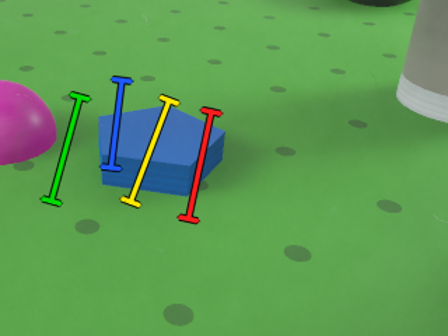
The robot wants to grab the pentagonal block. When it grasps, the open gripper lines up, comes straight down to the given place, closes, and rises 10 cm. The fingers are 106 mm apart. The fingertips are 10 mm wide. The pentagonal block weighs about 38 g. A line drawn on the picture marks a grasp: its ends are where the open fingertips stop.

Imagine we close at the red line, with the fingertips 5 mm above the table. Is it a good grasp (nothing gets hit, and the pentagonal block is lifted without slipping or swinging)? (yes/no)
yes
